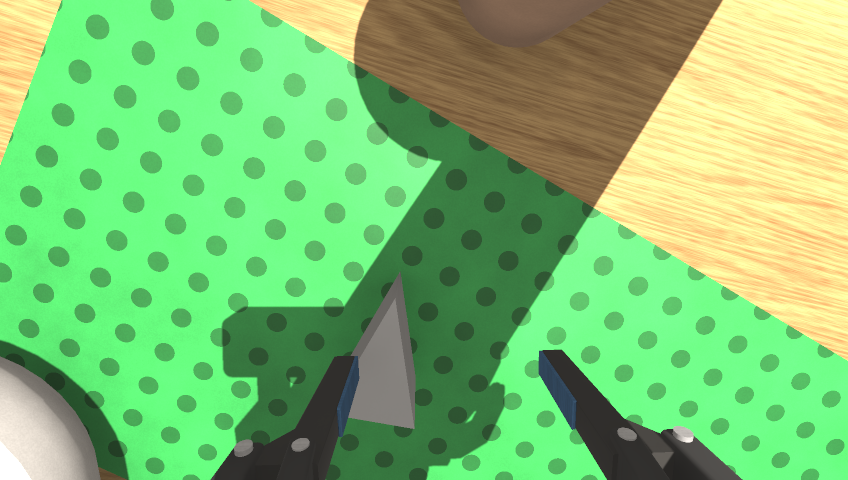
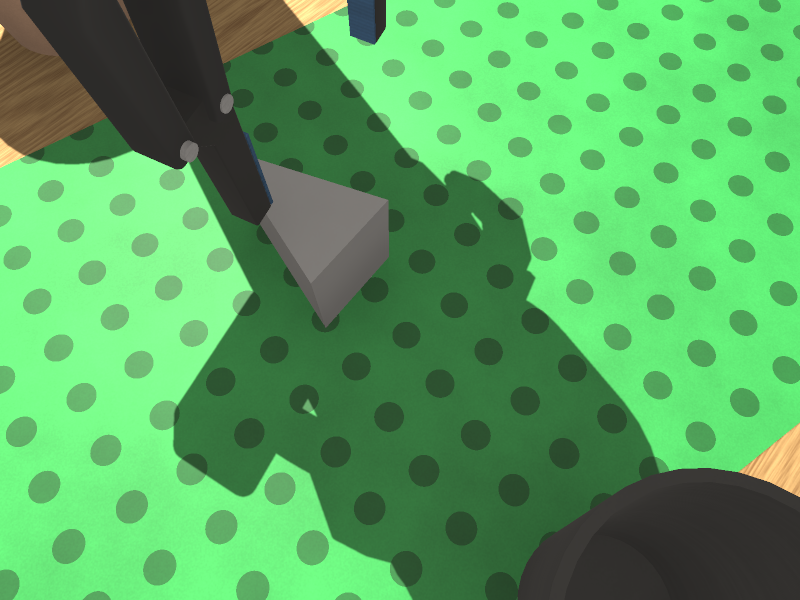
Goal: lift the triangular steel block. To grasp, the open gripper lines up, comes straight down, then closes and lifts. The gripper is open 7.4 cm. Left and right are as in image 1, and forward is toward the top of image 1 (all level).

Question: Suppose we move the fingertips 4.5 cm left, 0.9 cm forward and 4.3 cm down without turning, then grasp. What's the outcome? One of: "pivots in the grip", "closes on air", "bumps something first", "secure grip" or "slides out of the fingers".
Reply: secure grip

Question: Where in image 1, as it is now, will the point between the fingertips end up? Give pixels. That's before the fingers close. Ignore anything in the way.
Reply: (356, 306)
